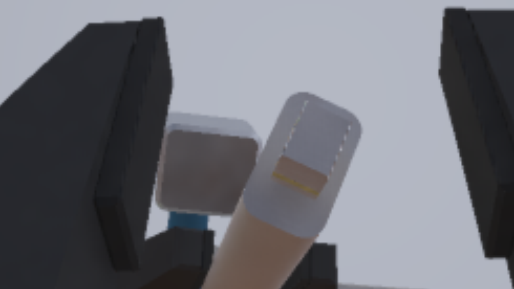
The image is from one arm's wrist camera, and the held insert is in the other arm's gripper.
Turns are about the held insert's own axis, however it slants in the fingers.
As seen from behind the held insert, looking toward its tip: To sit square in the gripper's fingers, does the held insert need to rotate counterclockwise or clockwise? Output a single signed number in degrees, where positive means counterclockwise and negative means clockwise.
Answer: -21
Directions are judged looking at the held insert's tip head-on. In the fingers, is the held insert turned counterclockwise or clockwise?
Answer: Clockwise
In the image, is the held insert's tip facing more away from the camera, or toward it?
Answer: Toward
